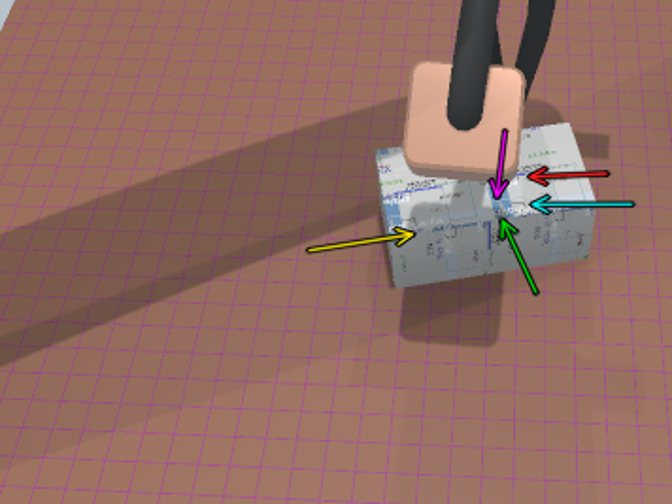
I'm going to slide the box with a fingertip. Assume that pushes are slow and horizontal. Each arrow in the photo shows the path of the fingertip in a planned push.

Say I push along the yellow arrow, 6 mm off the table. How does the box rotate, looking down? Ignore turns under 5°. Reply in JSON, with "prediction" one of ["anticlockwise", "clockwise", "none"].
{"prediction": "none"}

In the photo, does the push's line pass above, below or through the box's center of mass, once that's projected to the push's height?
Through it

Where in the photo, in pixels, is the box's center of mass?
(482, 205)

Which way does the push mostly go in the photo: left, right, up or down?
right

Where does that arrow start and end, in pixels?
From (308, 250) to (411, 234)
